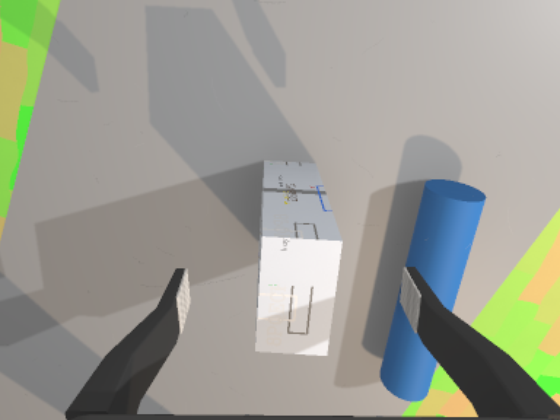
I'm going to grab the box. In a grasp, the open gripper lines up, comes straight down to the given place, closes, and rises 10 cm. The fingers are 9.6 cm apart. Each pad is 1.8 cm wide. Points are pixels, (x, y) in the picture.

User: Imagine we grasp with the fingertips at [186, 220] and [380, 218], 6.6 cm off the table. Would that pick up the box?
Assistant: Yes
